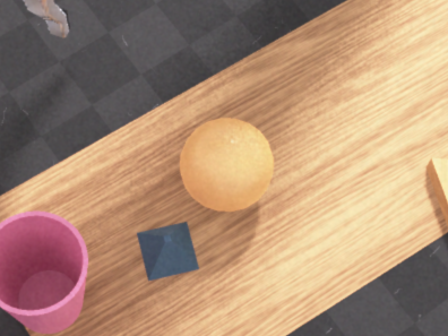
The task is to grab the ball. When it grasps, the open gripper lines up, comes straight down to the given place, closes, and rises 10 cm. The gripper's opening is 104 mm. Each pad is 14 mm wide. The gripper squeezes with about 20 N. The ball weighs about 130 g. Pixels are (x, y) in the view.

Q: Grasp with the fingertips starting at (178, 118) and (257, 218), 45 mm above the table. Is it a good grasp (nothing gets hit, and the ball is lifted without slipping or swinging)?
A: Yes
